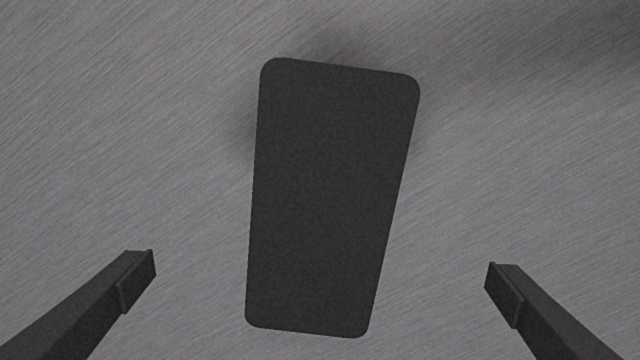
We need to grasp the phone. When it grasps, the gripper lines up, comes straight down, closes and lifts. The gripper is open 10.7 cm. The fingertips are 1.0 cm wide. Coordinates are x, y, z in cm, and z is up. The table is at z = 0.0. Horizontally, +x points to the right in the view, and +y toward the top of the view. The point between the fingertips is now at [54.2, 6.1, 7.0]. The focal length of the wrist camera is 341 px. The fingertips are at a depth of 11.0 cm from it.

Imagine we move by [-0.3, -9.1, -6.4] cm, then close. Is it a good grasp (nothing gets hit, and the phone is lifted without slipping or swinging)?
No

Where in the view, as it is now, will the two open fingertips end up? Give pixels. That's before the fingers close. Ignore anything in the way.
[227, 333] and [408, 340]

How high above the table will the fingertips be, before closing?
0.6 cm

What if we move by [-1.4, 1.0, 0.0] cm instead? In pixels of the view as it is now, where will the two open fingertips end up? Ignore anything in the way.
[106, 233] and [447, 246]

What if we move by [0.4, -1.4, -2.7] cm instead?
[201, 253] and [461, 263]

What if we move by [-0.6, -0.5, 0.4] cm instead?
[130, 282] and [468, 295]
